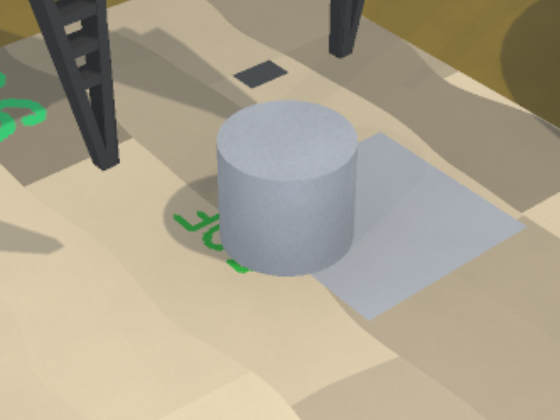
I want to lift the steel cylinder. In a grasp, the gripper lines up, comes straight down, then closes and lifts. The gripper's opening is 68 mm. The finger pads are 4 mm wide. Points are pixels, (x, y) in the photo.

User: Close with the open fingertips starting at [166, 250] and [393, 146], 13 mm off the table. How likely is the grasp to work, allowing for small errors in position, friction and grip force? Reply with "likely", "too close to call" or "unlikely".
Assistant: likely
